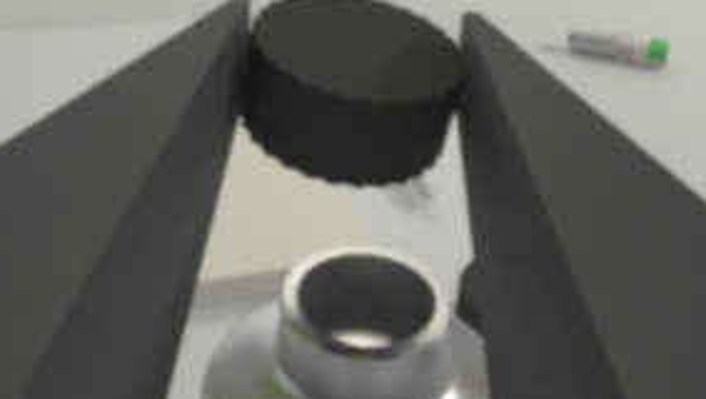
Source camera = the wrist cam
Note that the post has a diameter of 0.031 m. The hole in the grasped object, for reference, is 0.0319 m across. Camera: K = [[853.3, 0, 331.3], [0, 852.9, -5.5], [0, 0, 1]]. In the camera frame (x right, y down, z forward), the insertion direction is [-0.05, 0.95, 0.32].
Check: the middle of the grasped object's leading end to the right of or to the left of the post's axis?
left
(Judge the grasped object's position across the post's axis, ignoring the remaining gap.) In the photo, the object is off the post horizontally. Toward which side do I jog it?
The right side
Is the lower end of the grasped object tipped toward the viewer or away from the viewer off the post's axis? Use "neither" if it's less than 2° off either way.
away
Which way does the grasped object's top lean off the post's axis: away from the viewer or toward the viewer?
toward
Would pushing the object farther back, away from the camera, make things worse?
Yes
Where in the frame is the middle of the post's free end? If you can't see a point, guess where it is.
(366, 295)
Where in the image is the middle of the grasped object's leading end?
(342, 120)
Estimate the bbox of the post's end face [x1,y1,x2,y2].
[283, 246, 449, 355]
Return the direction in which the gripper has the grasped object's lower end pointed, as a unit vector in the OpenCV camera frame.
[-0.18, 0.89, 0.43]
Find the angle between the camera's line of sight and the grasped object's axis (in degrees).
57
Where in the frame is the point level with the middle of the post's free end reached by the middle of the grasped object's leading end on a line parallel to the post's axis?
(333, 255)
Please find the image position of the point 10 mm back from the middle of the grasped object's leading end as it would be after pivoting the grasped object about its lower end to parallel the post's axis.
(345, 70)
